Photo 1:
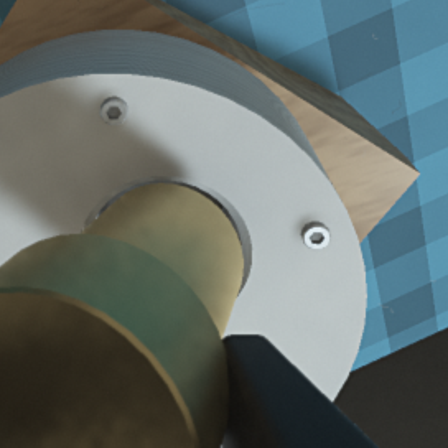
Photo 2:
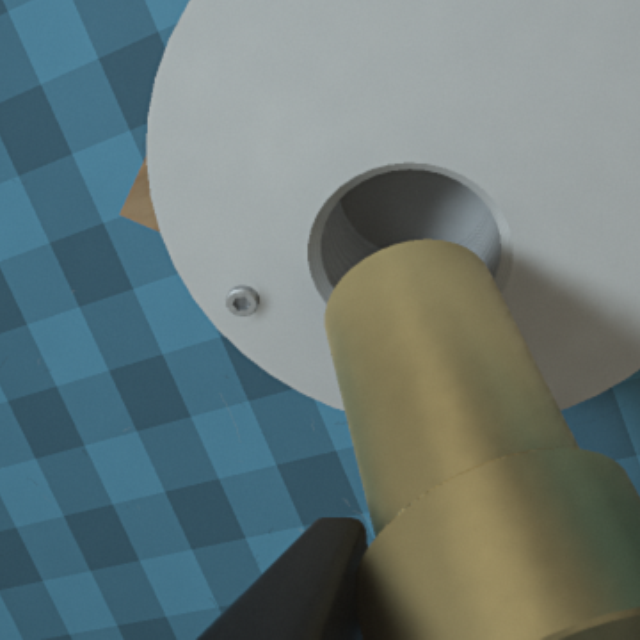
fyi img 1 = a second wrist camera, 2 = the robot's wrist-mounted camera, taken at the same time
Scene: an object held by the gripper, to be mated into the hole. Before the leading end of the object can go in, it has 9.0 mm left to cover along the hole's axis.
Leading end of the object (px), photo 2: [411, 308]
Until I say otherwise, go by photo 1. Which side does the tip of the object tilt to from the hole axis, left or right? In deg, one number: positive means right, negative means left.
14
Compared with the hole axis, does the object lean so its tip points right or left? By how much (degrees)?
Right, 14°
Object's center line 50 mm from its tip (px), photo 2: [510, 575]
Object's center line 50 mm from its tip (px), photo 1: [84, 381]
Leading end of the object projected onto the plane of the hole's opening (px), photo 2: [412, 281]
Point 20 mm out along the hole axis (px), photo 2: [408, 318]
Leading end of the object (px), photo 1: [167, 256]
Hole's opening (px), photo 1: [164, 254]
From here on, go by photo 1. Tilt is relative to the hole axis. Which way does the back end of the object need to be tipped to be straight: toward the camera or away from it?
The back end needs to be tipped away from the camera.
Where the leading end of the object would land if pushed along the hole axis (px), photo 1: [165, 233]
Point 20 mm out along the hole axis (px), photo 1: [167, 313]
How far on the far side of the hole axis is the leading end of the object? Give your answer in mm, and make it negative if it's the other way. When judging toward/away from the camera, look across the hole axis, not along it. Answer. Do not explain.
-5
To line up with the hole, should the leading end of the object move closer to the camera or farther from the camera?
Farther
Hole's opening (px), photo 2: [411, 257]
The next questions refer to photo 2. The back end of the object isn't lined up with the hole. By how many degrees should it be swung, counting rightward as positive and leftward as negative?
-16°
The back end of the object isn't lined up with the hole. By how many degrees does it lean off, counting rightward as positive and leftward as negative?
+16°
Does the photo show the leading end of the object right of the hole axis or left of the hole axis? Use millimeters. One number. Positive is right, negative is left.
0
